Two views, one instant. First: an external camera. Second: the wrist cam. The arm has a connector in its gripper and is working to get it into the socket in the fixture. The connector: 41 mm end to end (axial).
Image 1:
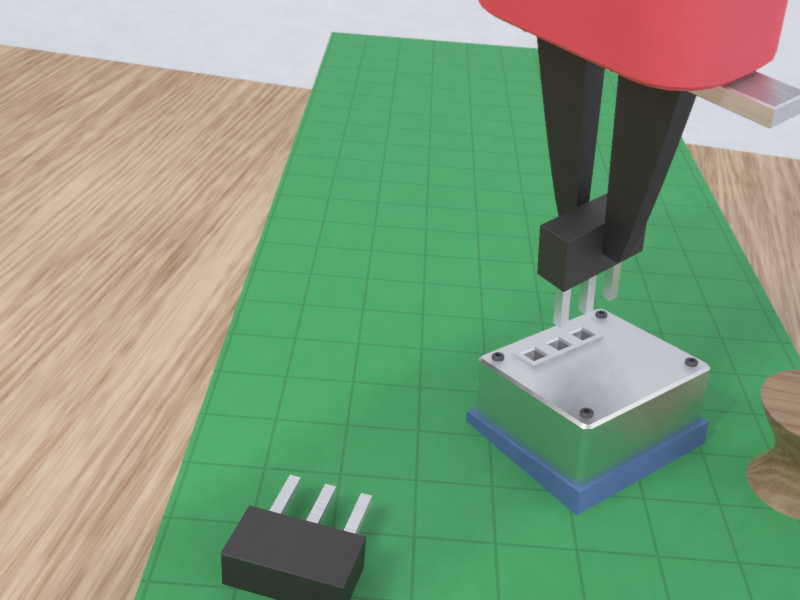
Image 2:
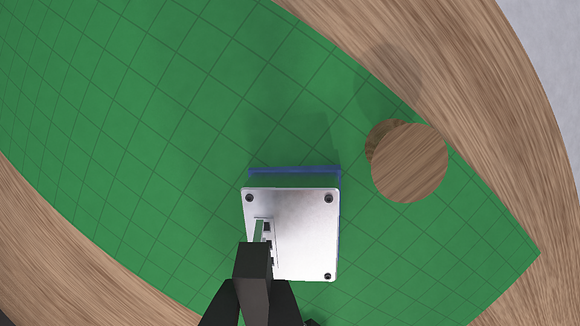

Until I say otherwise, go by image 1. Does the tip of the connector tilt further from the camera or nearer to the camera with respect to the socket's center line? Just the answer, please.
further
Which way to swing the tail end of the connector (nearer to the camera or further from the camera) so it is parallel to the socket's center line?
further
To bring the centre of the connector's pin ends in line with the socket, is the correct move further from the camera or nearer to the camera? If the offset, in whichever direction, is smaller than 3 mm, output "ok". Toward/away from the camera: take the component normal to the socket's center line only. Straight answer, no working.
nearer
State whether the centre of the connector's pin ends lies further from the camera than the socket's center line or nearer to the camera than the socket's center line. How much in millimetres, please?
further, 7.3 mm
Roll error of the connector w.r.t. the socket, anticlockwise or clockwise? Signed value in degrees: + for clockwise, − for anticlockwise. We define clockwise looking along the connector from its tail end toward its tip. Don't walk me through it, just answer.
2
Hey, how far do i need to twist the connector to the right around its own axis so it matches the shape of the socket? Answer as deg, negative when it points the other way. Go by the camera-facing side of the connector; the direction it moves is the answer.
2
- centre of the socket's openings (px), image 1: (558, 343)
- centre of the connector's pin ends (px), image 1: (585, 310)
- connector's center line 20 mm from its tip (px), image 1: (590, 265)
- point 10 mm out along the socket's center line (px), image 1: (561, 319)
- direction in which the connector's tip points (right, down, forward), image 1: [0.04, 0.78, 0.63]
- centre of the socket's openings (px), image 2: (266, 244)
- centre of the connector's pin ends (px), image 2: (262, 239)
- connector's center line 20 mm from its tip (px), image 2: (258, 268)
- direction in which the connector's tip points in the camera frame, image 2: [0.01, -0.46, 0.89]
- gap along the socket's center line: 10.8 mm
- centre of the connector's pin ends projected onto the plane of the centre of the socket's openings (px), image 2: (266, 229)
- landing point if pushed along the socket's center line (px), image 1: (582, 336)
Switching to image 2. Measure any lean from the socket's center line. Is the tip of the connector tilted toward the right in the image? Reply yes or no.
no
